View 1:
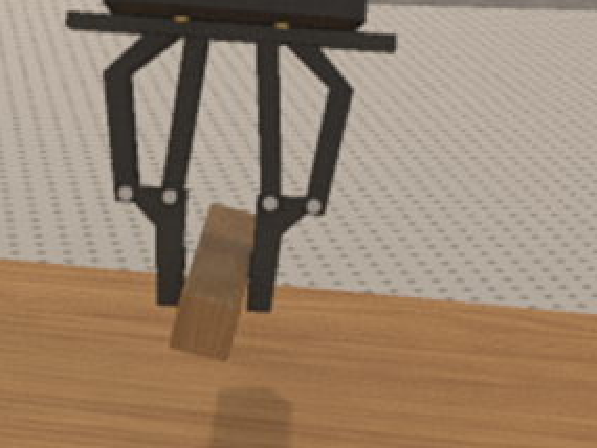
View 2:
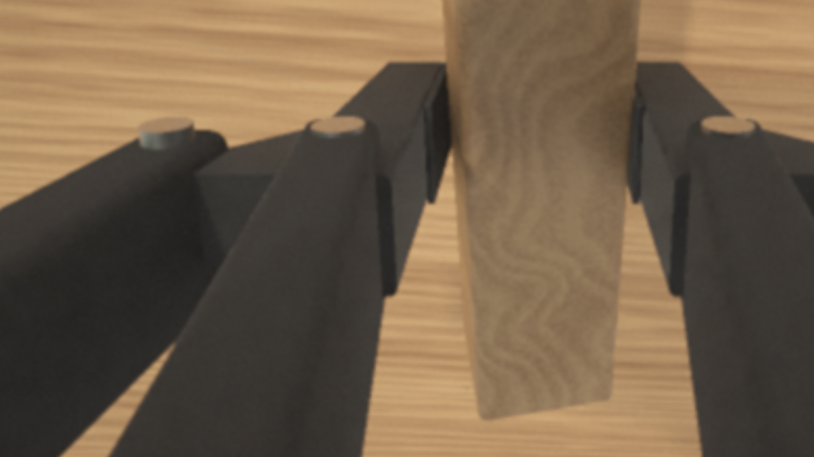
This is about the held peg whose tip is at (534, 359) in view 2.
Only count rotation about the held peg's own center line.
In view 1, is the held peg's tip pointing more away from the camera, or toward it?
Toward
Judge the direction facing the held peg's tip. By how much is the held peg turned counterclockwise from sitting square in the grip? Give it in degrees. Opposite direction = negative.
-11
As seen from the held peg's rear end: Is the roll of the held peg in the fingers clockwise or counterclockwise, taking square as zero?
Counterclockwise
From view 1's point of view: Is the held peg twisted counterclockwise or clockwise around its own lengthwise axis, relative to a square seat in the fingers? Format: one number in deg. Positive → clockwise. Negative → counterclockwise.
11
